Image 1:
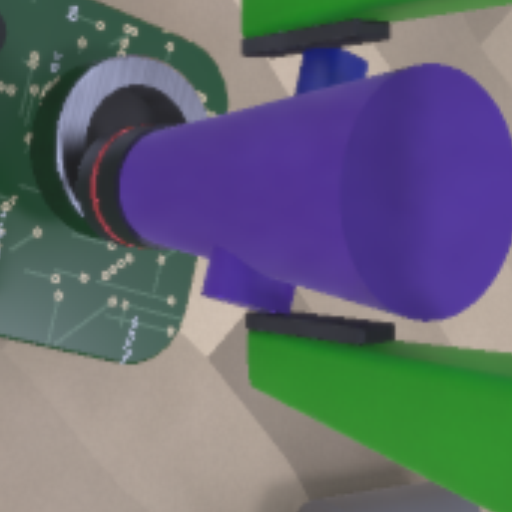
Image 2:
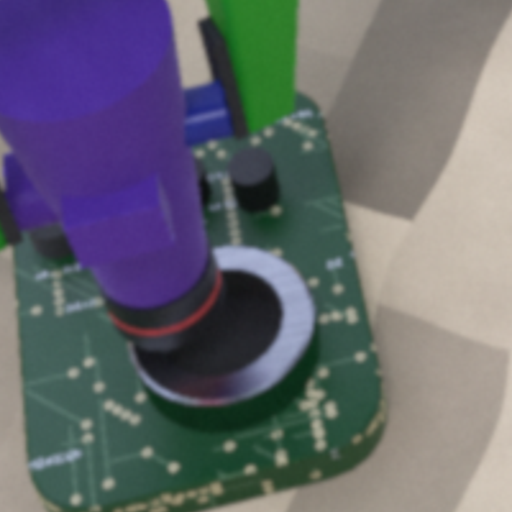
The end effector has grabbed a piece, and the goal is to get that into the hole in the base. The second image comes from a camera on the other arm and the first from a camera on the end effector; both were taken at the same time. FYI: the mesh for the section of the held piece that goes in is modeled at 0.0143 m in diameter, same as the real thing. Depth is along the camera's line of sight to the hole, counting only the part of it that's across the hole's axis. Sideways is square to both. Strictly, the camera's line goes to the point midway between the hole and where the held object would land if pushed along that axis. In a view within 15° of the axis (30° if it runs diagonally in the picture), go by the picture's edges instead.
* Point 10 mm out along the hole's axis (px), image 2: [206, 275]

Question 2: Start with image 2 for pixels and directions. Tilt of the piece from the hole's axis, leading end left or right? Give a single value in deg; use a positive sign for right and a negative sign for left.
1.2

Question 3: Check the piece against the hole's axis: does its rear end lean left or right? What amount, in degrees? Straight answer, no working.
Left, 1.2 degrees
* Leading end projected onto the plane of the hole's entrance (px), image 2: [173, 315]
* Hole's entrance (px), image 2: [220, 321]
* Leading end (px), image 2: [168, 302]
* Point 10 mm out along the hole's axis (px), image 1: [185, 145]

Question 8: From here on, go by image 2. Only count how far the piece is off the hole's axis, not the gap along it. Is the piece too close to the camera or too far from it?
Too far

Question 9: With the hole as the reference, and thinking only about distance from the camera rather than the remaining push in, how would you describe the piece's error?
Further from the camera than the target
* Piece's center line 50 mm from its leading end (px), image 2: [68, 40]

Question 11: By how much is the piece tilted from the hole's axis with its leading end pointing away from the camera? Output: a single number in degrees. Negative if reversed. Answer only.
0.1
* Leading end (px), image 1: [126, 186]
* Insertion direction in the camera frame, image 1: [-0.58, 0.00, 0.81]

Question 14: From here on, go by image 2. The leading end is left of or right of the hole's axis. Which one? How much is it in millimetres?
Left, 5.3 mm
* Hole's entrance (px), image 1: [140, 148]
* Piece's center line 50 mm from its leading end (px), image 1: [433, 192]
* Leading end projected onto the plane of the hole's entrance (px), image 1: [113, 186]
